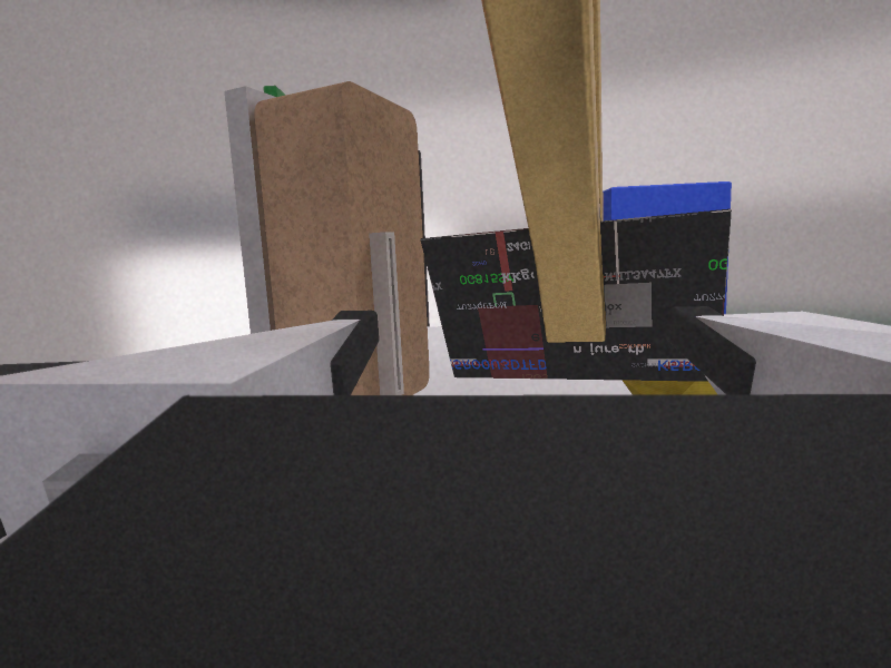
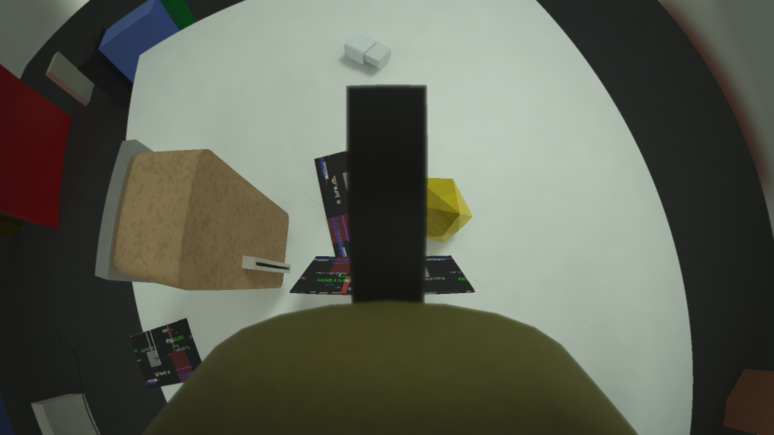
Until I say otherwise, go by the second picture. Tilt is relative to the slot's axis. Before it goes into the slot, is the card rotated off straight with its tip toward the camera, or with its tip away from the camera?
It's rotated with its tip away from the camera.
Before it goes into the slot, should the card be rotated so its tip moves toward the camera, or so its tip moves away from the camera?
It should be rotated so its tip moves toward the camera.
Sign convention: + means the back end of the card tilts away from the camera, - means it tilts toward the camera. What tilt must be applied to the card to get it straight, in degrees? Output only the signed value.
+1.8
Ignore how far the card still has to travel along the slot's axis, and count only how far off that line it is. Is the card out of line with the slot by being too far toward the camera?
Yes
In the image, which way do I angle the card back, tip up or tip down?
Tip up
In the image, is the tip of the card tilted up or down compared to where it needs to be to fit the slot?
down
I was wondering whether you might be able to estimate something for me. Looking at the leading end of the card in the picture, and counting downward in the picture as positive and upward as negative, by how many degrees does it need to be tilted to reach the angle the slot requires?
-3.6°
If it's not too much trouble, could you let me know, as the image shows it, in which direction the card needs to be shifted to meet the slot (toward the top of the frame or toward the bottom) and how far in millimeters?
Toward the top of the frame, 1.2 mm
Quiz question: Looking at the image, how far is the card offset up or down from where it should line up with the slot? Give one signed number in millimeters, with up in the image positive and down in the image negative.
-1.2 mm
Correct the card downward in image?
No
